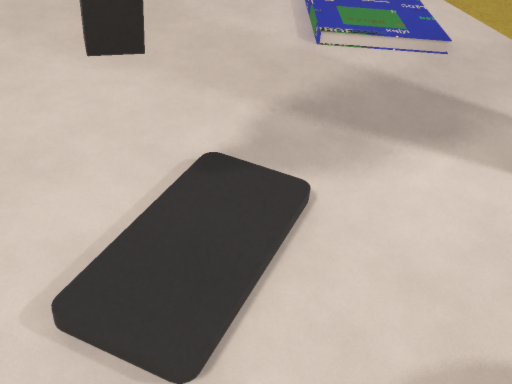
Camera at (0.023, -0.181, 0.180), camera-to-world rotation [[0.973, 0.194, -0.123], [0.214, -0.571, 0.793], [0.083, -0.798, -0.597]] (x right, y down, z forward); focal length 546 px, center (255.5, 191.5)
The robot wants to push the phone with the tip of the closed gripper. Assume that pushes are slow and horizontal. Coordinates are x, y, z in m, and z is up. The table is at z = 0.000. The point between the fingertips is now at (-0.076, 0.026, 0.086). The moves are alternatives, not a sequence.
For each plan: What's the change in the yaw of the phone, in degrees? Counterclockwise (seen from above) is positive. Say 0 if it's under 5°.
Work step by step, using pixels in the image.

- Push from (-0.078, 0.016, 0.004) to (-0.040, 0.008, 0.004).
Center of mass: (200, 242)
Path: (113, 209) to (181, 235)
The line of the push goes through the center of mass.
That leaves almost no lever to turn it.
Answer: 0

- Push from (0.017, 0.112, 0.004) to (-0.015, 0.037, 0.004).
Center of mass: (200, 242)
Path: (324, 147) to (246, 208)
Looking along the push, its line passes 0.001 m left of the center of mass.
That leaves almost no lever to turn it.
Answer: 0
